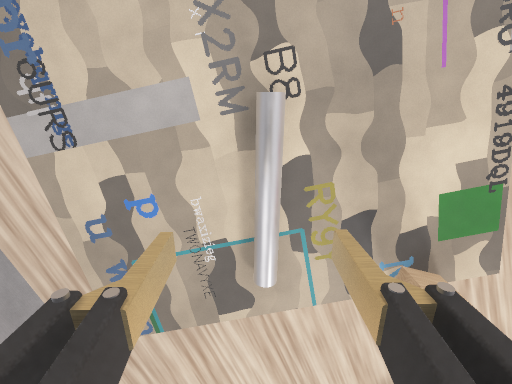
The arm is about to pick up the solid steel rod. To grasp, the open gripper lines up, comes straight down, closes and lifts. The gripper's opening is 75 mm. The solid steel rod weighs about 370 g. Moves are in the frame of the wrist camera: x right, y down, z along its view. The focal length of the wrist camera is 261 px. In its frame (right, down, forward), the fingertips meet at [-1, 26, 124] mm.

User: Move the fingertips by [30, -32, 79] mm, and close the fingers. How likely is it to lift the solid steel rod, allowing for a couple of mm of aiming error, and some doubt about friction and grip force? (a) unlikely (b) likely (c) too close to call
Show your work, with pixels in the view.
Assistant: Open fingertips: [245, 184] and [341, 183]
Their height above the table: 5 mm
Way in: clear.
The fingers overlap it by 15 mm from their tips.
Width at the pads: 20 mm
Once gripped, the pads press on it head-on.
Weight: about 370 g
Center of mass: [267, 197], 9 mm horizontally from the middle of where it's gripped
The pads can hold that.
Answer: b
